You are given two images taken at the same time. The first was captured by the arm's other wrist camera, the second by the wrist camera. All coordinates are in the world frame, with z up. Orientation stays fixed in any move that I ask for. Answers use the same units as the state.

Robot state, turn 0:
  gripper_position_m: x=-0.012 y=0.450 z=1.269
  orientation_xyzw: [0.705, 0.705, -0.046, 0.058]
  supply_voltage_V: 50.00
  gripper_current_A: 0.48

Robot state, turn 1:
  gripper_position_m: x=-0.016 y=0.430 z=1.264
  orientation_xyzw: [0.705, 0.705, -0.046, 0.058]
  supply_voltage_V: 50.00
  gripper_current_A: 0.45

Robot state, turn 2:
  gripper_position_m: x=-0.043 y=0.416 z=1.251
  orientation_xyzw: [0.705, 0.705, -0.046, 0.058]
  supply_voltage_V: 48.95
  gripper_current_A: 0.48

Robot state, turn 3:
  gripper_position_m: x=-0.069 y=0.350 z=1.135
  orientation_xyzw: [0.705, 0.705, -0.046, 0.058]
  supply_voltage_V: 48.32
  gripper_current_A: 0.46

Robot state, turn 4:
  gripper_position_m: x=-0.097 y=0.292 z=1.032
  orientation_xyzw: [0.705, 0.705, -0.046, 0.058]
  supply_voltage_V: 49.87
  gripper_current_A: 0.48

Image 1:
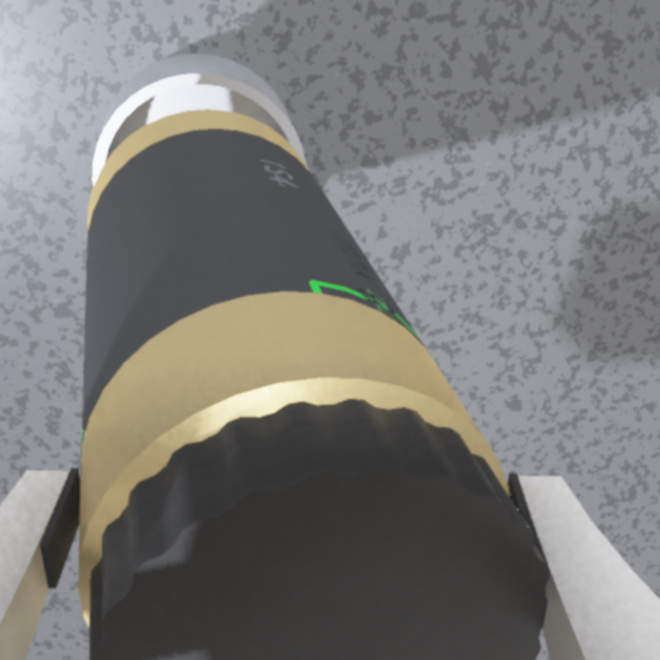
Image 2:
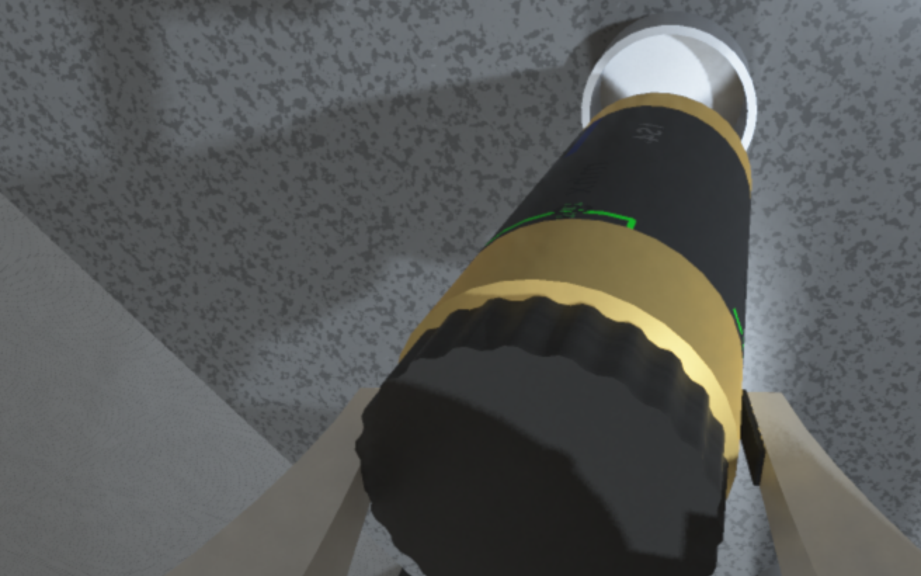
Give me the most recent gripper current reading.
0.48 A
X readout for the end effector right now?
-0.097 m
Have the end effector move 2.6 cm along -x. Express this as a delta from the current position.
x=-0.026 y=0.000 z=0.000
